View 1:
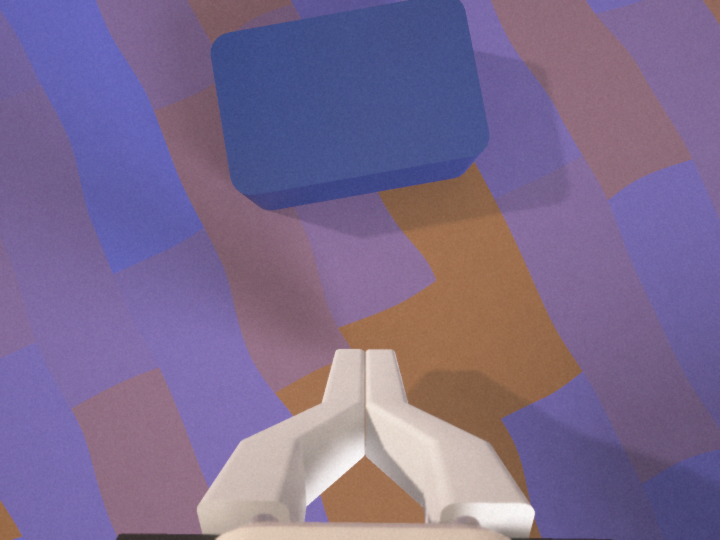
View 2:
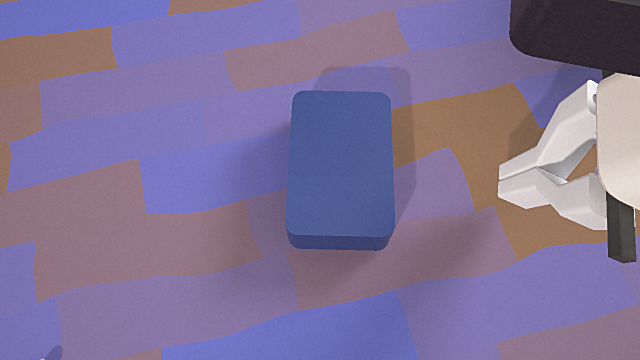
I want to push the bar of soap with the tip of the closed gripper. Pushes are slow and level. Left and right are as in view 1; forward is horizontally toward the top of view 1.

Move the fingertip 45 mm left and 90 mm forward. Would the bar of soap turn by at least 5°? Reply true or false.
true

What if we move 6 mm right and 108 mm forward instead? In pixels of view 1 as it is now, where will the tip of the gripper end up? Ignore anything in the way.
(384, 45)
